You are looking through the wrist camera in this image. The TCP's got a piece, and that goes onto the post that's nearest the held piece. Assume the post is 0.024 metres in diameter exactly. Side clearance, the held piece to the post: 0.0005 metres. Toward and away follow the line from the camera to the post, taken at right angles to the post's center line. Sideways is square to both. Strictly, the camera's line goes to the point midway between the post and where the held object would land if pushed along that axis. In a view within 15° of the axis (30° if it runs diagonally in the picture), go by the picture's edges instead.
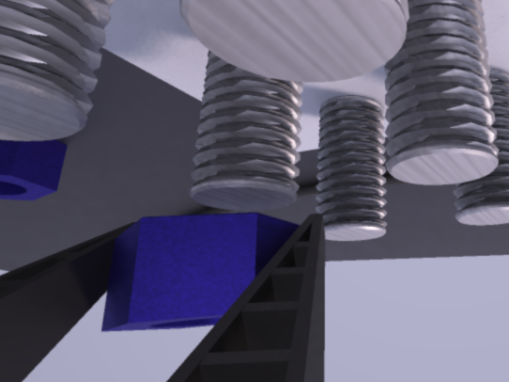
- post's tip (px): (245, 199)
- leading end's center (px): (217, 232)
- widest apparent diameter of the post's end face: 101 px
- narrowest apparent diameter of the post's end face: 23 px
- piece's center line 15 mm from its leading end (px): (213, 296)
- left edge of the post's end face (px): (192, 197)
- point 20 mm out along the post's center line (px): (237, 289)
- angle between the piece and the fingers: 54°
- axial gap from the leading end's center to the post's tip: 5.4 mm
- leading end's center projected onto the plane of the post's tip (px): (220, 210)
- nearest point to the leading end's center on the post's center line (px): (243, 223)
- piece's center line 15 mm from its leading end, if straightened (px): (211, 297)
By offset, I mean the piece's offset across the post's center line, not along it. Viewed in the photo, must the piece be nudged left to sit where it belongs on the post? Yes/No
No
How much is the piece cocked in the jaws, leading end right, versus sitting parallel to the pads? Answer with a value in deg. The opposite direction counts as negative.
-3
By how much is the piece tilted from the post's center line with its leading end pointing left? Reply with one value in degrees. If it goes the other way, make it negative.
+2
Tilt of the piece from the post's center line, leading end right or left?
left
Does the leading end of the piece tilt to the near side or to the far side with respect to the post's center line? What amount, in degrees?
1° to the far side
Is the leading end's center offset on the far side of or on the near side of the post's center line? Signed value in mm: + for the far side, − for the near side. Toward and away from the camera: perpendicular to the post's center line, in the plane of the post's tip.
+11.9
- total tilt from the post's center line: 2°
